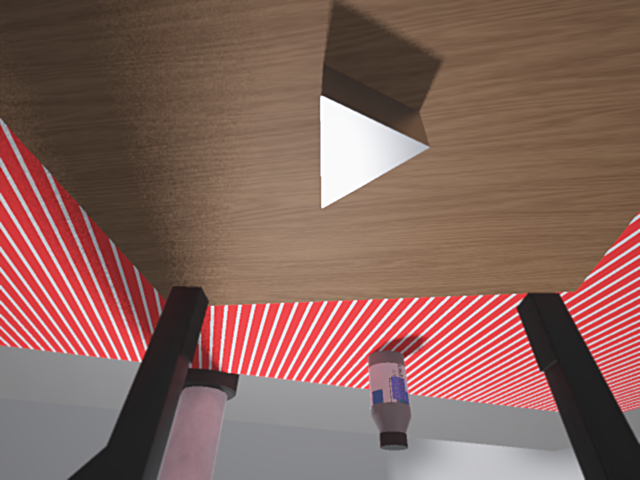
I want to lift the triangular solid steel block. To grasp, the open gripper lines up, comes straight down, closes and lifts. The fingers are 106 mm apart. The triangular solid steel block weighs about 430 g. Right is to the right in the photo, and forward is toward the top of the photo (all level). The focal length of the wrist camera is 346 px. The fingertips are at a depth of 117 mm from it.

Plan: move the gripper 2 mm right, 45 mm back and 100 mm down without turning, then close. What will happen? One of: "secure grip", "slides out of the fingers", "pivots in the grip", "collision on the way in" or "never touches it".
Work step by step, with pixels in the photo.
Open fingertips: [266, 194] and [437, 195]
Their height above the table: 13 mm
Way in: clear.
Between the pads: nothing. They close 3 mm to the side of it.
Answer: never touches it

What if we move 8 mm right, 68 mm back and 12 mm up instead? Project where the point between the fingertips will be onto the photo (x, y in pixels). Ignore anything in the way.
[365, 396]

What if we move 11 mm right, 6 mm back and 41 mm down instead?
[380, 221]
